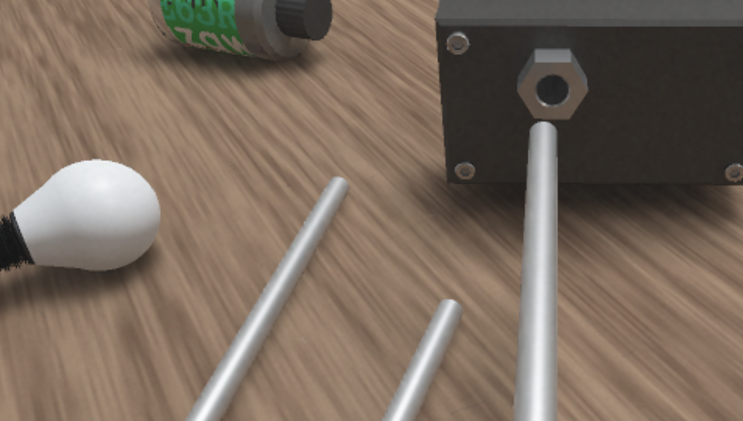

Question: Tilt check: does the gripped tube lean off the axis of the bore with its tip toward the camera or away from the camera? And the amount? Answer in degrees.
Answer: 0°

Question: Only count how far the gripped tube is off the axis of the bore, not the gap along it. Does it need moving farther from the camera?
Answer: No.

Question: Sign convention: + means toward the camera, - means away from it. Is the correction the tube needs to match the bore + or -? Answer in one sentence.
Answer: The correction is +.
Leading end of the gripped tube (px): [543, 134]
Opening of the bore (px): [552, 91]
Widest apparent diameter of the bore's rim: 32 px
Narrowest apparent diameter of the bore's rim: 29 px
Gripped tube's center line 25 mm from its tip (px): [541, 194]
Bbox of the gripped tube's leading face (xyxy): [529, 121, 557, 146]
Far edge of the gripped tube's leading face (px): [543, 146]
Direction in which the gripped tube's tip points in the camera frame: [0.02, -0.59, 0.81]
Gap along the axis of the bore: 19.6 mm
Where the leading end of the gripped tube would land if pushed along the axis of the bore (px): [543, 95]
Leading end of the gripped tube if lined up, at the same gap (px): [553, 129]
